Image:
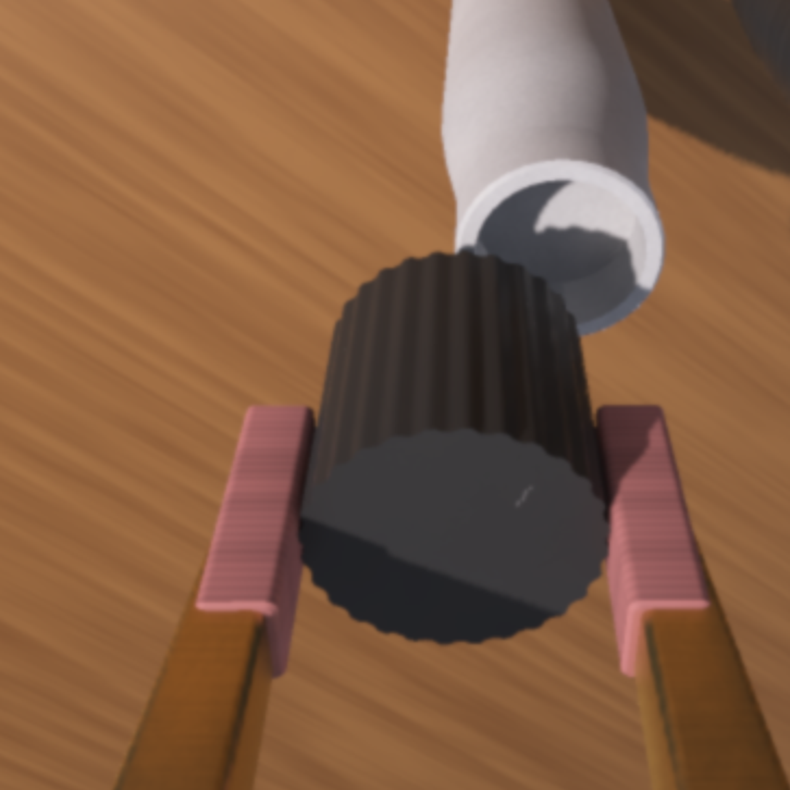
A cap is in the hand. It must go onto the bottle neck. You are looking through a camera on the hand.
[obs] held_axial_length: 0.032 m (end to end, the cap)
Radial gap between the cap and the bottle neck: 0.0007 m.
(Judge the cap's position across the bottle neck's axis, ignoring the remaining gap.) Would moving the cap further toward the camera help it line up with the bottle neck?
Yes
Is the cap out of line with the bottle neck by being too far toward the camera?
No
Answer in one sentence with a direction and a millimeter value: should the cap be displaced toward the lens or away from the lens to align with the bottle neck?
It should be displaced 10.3 mm toward the lens.
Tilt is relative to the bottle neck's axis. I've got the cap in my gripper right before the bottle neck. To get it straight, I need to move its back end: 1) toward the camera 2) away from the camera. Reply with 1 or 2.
1
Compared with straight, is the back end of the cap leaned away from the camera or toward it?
Away from the camera
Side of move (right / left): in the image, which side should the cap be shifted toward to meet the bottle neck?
Right
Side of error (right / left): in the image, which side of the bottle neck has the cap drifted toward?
Left
